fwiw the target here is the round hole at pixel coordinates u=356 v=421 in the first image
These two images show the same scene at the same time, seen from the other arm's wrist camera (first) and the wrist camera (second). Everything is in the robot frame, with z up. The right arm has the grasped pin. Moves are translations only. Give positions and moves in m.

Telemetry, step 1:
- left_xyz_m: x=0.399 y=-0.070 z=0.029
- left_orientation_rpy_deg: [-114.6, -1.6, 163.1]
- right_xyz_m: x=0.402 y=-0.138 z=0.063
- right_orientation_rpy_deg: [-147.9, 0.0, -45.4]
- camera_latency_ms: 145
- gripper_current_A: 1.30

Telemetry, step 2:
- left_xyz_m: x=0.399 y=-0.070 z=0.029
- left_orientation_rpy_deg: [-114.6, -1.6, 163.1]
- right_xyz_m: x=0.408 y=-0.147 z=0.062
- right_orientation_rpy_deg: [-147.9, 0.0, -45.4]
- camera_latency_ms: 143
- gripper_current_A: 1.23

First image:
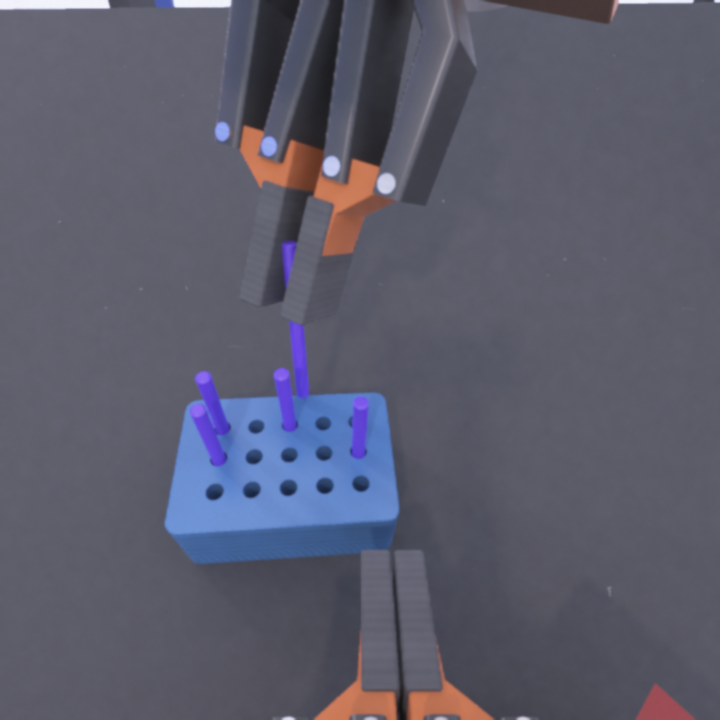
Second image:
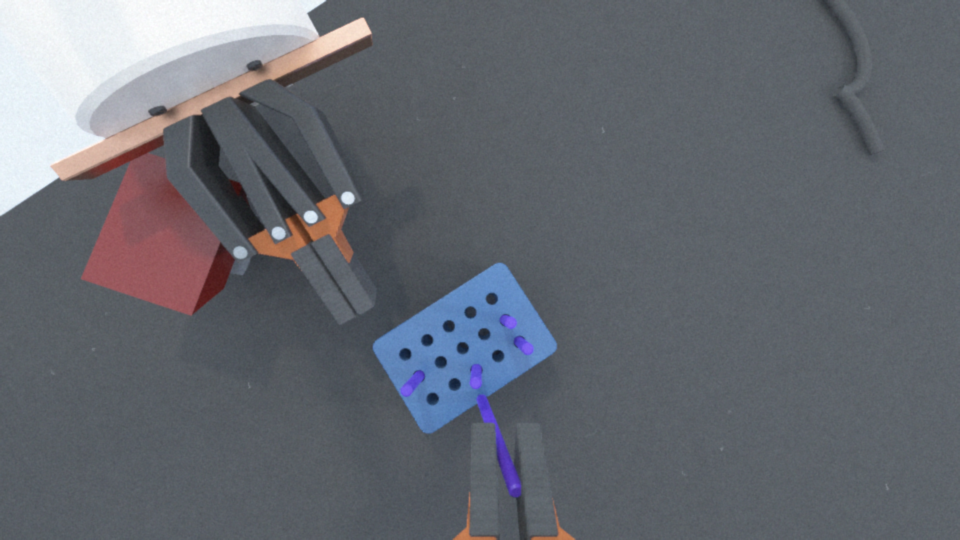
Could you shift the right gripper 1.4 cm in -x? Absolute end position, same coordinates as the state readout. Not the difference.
x=0.394 y=-0.147 z=0.062
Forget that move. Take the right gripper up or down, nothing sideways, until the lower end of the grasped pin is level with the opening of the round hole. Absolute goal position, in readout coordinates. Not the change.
x=0.408 y=-0.147 z=0.061
